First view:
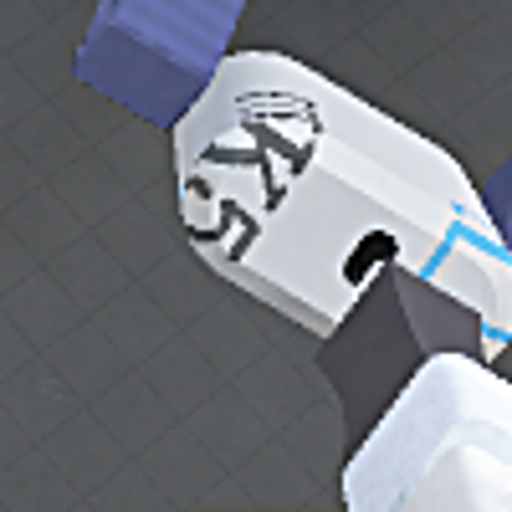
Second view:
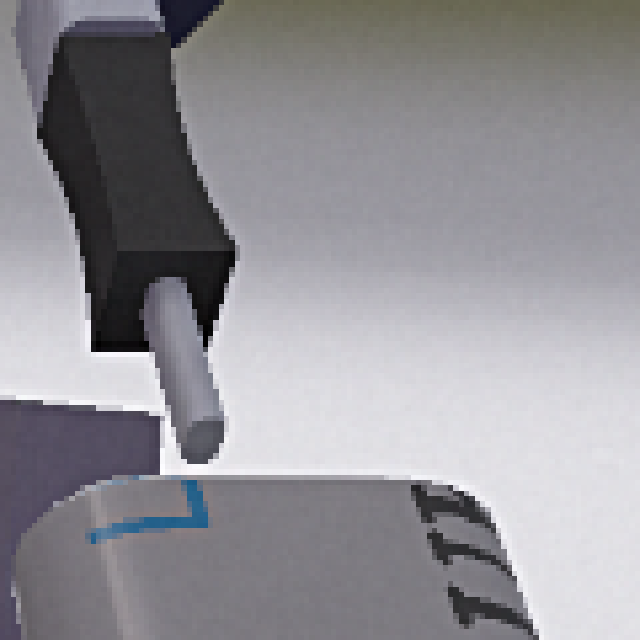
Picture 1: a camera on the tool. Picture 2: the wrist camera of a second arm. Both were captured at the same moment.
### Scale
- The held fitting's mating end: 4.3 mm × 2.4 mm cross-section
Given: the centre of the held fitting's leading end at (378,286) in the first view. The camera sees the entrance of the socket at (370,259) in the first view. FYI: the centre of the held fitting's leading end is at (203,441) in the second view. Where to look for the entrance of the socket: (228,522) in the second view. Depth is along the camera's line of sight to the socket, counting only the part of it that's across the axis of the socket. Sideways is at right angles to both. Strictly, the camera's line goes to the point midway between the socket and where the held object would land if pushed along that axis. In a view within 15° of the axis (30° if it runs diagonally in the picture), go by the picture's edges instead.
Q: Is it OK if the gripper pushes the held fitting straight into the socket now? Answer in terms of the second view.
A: Yes. It's lined up and straight, so guide it straight in.
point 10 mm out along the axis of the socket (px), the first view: (385,298)
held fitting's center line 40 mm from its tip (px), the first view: (452,491)
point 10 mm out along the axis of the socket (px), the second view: (192,395)
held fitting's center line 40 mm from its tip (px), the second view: (83,20)
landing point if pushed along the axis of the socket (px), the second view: (227,525)
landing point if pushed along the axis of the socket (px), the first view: (369,261)
